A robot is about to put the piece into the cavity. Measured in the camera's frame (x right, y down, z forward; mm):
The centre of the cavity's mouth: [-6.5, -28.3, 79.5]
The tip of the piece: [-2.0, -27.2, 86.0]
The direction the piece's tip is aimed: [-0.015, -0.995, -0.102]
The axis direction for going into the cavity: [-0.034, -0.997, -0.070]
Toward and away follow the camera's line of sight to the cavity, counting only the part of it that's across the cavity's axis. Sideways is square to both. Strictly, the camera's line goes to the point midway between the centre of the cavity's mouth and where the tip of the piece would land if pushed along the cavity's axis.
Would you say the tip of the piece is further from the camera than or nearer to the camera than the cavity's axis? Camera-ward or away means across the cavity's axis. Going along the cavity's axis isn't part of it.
further
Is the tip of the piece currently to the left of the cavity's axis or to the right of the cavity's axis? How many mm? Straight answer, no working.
right, 4.7 mm
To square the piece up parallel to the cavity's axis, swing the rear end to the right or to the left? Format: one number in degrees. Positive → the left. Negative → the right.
-1.0
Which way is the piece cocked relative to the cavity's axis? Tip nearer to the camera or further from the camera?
nearer
